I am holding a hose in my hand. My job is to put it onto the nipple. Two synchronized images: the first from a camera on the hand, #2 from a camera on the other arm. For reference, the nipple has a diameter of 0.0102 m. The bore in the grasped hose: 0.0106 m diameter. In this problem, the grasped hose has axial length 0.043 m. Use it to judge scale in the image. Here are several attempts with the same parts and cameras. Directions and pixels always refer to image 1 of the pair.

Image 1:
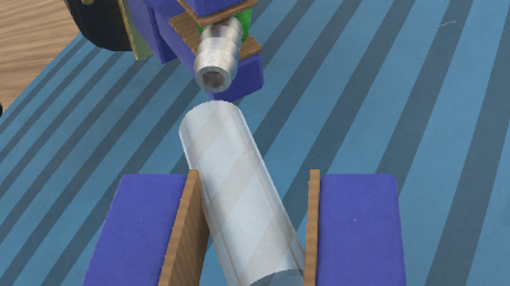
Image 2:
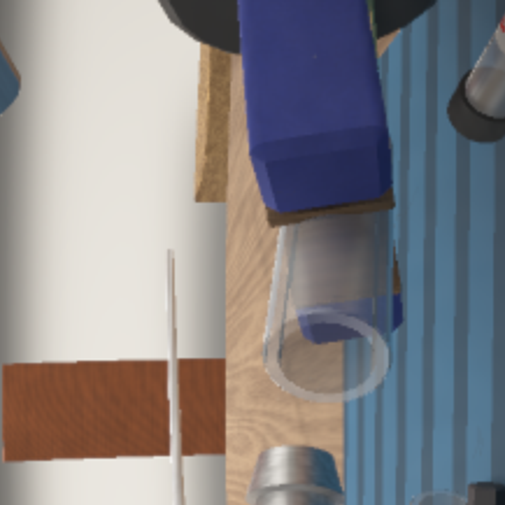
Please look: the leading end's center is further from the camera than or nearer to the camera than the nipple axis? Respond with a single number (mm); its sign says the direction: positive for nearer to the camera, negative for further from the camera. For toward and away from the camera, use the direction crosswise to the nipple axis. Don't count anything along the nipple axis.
-2.7
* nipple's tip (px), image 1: (213, 79)
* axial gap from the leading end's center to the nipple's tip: 11.6 mm

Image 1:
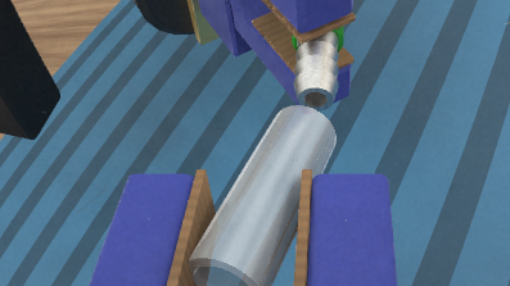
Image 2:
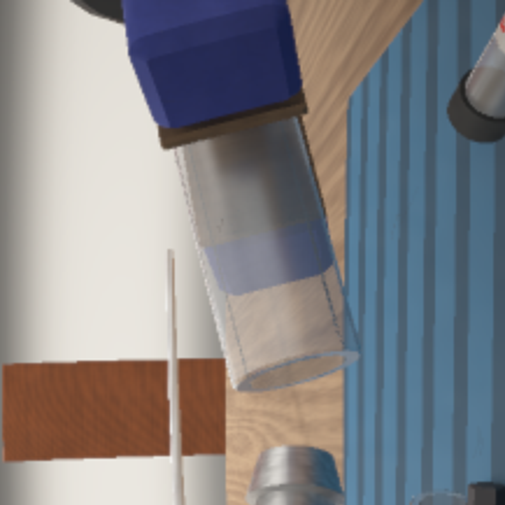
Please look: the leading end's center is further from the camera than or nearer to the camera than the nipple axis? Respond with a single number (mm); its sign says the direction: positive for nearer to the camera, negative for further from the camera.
-0.4
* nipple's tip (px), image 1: (315, 99)
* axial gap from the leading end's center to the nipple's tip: 9.0 mm

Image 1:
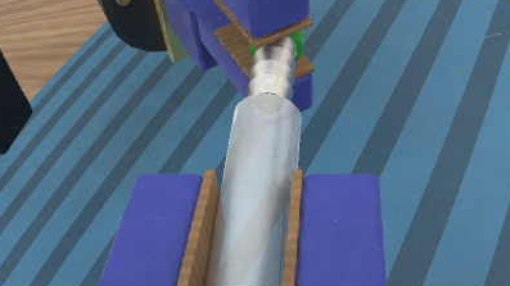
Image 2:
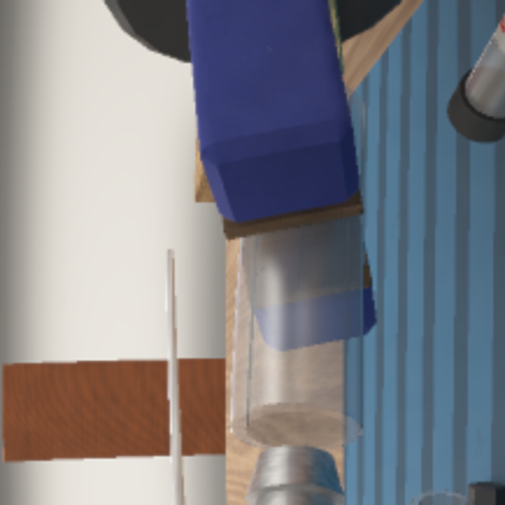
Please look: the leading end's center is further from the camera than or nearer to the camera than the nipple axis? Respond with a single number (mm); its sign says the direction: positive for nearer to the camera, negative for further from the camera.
0.1
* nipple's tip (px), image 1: (268, 105)
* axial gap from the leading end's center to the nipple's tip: 3.2 mm

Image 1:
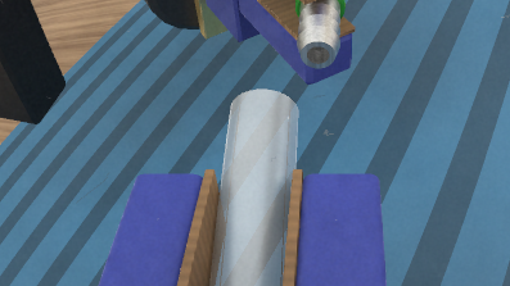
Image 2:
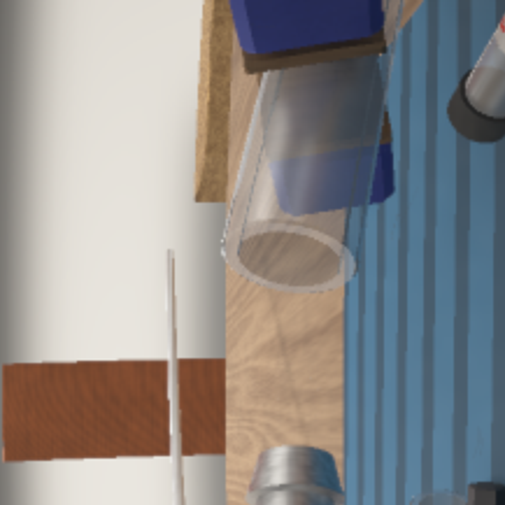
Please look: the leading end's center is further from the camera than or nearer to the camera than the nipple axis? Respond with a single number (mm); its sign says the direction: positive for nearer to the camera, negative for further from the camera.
-1.5
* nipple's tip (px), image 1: (318, 55)
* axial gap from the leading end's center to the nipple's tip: 17.6 mm

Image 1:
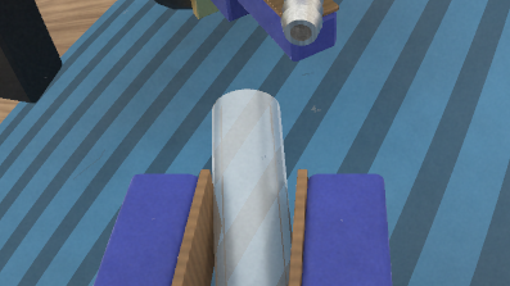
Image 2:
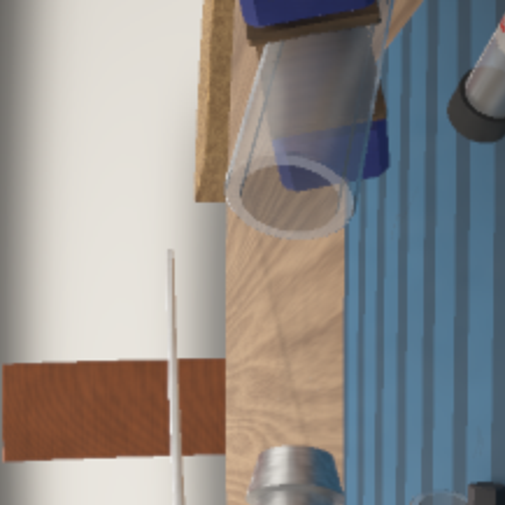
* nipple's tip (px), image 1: (300, 32)
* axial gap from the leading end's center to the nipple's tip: 25.5 mm
